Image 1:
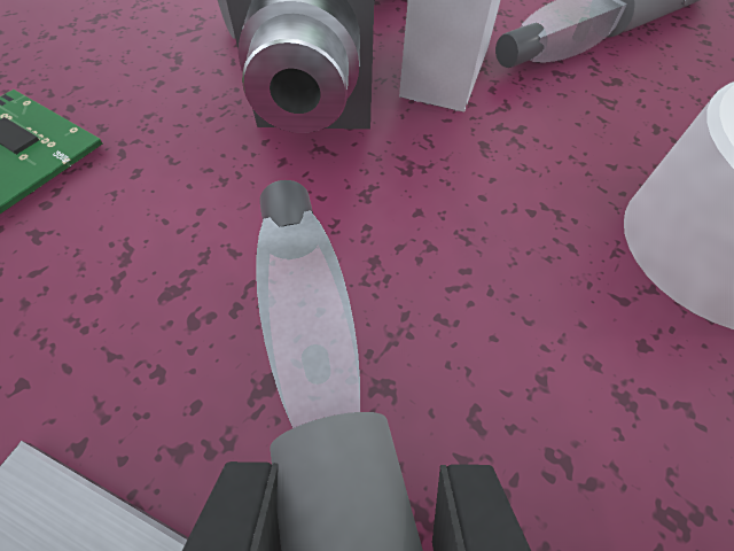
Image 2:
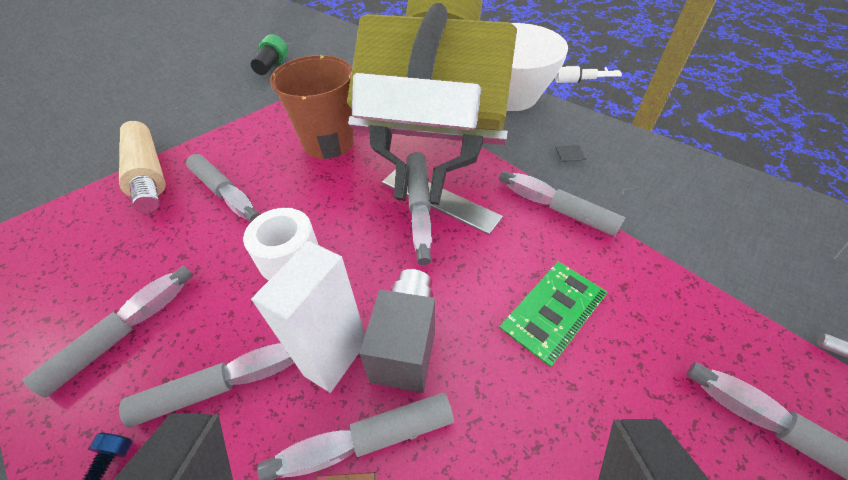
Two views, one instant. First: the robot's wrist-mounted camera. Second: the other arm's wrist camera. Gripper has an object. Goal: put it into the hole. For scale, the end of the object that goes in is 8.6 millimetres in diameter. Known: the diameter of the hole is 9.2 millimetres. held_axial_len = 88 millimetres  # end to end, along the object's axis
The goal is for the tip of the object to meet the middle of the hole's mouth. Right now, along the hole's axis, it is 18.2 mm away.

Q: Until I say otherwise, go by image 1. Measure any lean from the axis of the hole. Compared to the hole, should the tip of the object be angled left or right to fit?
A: Right.
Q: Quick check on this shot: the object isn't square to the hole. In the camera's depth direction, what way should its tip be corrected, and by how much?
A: Toward the camera, 7°
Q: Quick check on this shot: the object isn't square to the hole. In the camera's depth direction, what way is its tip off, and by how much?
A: Away from the camera, 7°
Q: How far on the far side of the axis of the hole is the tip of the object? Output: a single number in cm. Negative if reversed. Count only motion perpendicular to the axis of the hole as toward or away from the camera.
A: 0.82
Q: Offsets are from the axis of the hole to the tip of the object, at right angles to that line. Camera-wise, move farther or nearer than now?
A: Nearer
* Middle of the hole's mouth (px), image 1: (295, 92)
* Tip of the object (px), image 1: (284, 198)
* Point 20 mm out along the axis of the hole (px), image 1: (282, 171)
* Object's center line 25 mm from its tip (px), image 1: (307, 318)
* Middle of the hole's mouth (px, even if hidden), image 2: (415, 279)
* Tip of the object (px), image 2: (424, 261)
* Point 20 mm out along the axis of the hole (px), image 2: (422, 250)
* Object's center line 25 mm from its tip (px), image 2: (421, 228)
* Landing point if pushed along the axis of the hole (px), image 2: (418, 287)
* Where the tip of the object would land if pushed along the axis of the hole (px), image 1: (294, 129)
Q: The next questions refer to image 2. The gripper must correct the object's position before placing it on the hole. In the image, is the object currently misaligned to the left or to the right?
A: To the right
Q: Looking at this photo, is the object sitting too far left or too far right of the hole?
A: It's sitting too far right.
